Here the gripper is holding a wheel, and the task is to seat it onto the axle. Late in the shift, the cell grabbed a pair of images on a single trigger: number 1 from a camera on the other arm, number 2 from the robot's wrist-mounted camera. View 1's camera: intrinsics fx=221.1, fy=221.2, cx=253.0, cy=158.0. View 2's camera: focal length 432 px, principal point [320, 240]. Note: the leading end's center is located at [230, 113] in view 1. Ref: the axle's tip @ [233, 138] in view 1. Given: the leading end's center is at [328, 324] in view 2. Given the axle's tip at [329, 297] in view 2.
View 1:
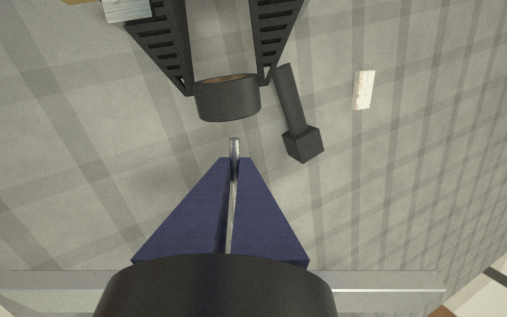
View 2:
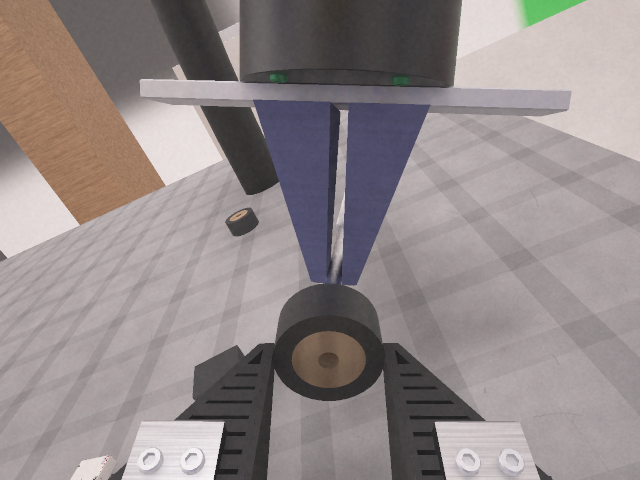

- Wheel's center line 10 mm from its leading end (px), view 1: [226, 91]
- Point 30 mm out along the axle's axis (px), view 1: [231, 73]
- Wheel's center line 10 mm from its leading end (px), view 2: [328, 346]
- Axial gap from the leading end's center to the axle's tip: 12.6 mm
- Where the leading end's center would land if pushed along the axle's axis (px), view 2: [333, 300]
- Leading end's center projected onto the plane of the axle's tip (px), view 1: [231, 137]
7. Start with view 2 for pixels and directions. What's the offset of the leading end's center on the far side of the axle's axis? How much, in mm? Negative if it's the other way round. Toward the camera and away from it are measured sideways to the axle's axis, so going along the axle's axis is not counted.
0.9
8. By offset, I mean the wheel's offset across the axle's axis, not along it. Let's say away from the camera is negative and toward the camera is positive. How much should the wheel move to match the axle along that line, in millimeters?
+0.9 mm
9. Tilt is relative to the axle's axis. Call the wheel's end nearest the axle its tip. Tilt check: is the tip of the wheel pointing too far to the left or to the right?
left
